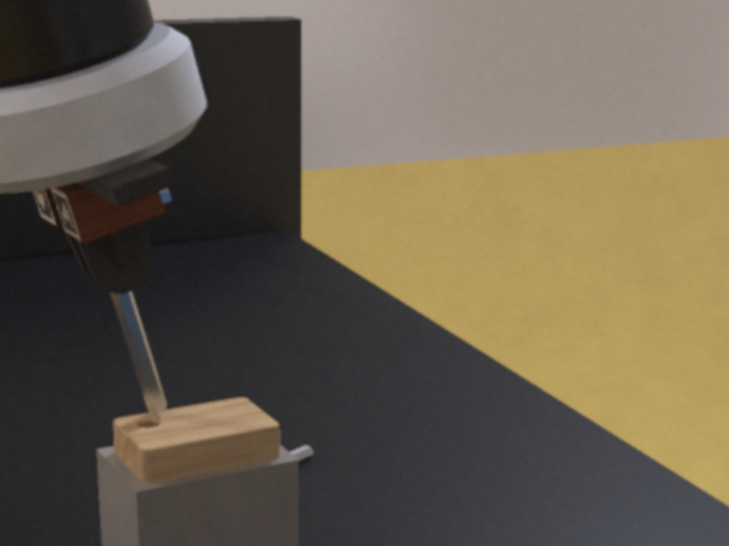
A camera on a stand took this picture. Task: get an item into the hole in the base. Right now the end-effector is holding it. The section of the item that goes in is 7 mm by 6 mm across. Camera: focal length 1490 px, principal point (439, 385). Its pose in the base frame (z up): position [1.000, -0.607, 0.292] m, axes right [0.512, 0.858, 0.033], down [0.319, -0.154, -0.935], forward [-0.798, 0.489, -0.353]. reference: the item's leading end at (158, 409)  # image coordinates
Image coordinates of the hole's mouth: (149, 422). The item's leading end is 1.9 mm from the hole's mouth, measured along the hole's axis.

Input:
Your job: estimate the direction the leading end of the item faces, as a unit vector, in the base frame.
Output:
[0.03, 0.25, -0.97]

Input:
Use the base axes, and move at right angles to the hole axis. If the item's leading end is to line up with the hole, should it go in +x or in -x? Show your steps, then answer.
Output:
Move right ≈ -3.2 mm, along [0.34, 0.94, 0.00]
Move away from the camera ≈ -7.7 mm, along [-0.94, 0.34, 0.00]
x: -3.2 × 0.34 + -7.7 × -0.94 = 6.1 mm
=> +x

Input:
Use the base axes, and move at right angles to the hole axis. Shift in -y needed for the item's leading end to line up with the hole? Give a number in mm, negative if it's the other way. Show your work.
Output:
Move right ≈ -3.2 mm, along [0.34, 0.94, 0.00]
Move away from the camera ≈ -7.7 mm, along [-0.94, 0.34, 0.00]
y: -3.2 × 0.94 + -7.7 × 0.34 = -5.6 mm
=> 5.6

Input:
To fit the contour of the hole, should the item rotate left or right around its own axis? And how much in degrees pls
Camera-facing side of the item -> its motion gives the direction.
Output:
Unclear from this view: somewhere between 30 degrees left and 4 degrees right. A closer look or another angle would help.

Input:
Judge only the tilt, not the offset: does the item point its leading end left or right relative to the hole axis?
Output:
right

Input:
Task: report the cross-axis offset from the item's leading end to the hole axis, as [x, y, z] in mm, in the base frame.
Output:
[6.1, -5.7, 0.0]

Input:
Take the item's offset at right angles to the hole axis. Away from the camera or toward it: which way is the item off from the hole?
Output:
away

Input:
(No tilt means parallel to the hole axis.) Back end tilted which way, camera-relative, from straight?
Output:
Toward the camera.

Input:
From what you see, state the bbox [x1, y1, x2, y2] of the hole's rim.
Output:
[138, 419, 159, 426]

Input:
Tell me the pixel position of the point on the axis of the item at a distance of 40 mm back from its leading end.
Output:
(124, 304)

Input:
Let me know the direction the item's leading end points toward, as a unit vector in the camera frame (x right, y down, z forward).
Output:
[0.19, 0.88, 0.44]

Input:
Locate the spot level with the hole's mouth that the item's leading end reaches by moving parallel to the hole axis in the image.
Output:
(158, 414)
